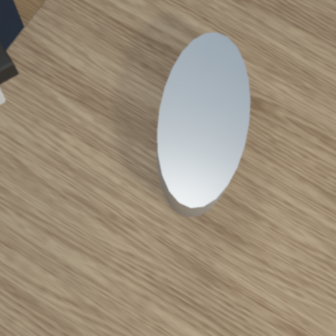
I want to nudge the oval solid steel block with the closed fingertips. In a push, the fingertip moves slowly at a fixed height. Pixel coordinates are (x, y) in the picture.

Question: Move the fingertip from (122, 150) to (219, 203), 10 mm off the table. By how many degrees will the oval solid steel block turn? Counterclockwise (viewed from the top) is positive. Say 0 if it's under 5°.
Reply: 31

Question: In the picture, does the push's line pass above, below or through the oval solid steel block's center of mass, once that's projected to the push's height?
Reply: Below it

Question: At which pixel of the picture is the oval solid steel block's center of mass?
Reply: (201, 124)

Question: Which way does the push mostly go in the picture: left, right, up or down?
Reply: right
